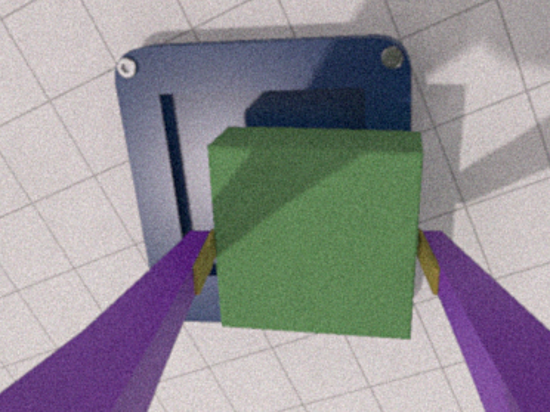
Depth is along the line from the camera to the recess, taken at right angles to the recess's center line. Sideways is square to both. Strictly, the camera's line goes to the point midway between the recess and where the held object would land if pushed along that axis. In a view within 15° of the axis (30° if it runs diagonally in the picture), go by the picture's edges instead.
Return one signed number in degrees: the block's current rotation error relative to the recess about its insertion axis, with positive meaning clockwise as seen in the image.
3
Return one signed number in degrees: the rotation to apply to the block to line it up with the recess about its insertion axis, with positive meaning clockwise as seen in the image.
-3
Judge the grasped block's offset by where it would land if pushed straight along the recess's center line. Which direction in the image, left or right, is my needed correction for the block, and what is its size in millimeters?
Left, 19.6 mm
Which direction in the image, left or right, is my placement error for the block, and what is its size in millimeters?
Right, 19.6 mm
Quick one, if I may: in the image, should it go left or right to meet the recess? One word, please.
left
